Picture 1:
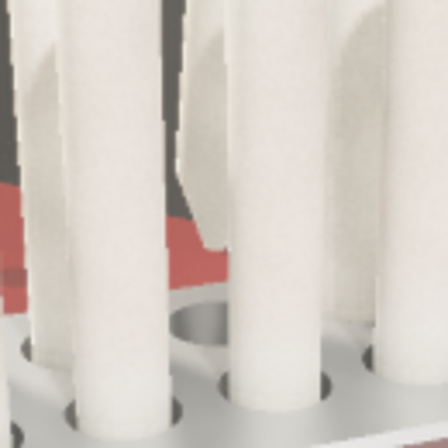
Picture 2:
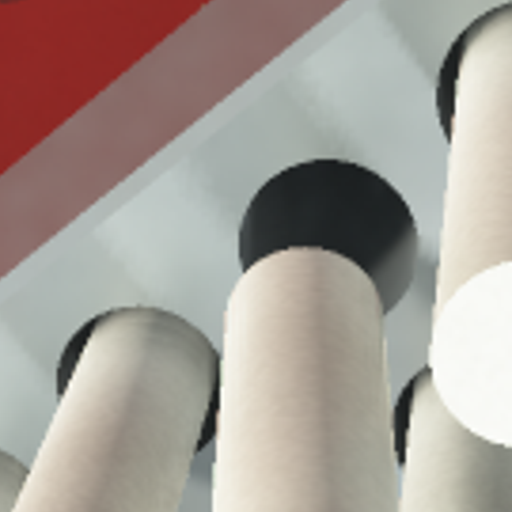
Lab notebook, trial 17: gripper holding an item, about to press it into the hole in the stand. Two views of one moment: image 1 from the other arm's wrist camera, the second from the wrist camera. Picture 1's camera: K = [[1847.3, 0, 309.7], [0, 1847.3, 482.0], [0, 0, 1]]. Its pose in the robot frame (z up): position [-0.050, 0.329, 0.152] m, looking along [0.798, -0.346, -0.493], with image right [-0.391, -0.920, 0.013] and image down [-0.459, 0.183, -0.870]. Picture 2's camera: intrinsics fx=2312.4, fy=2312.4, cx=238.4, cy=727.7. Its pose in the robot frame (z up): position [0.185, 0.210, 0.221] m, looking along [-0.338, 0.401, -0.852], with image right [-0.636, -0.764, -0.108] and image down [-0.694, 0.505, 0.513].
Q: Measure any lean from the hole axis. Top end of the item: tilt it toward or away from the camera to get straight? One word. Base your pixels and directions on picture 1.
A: away
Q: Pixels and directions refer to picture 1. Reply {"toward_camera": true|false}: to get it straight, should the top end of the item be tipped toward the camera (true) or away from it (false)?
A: {"toward_camera": false}
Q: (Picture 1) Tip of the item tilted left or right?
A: Left
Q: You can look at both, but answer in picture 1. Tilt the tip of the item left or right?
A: Right
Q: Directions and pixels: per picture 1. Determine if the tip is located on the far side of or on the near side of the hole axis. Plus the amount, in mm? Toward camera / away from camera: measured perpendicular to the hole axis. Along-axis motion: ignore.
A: Far side, 1.7 mm
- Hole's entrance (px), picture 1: (219, 323)
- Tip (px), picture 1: (214, 245)
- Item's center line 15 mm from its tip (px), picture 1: (223, 129)
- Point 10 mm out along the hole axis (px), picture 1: (218, 248)
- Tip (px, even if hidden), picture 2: (304, 273)
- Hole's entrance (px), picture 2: (328, 248)
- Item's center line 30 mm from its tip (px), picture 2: (305, 451)
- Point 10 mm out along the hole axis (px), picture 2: (317, 295)
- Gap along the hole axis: 9.7 mm
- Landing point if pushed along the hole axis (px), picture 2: (315, 228)
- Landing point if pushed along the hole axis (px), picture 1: (215, 317)
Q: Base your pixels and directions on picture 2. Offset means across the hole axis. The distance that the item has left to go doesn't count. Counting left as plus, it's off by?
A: 1.3 mm
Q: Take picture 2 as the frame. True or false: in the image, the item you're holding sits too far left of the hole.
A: True
